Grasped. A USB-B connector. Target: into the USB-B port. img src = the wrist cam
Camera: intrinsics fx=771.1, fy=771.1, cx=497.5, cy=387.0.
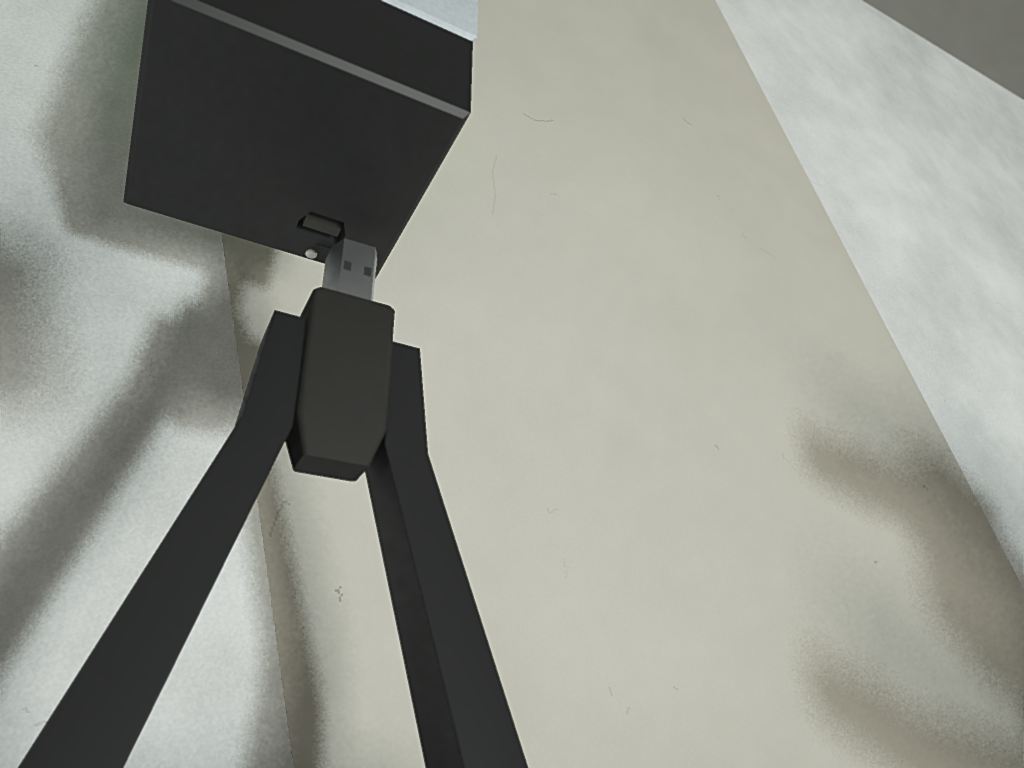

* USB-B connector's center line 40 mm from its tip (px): x=330, y=465
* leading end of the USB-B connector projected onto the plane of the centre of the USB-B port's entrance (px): x=356, y=231

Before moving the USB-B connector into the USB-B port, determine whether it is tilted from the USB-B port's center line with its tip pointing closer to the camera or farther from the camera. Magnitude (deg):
closer, 2 degrees
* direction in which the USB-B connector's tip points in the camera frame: [0.00, -0.88, 0.48]
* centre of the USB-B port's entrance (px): x=321, y=230
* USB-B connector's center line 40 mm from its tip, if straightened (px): x=327, y=460

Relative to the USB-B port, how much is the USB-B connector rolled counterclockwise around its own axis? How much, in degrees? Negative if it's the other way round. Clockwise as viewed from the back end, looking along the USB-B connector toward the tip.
0

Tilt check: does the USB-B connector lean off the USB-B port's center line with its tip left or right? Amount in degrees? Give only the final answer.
left, 1 degree
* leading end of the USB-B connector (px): x=353, y=253

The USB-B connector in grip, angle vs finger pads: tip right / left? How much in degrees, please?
left, 1 degree
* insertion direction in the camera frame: [0.00, -0.85, 0.52]
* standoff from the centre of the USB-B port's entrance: 5.4 mm
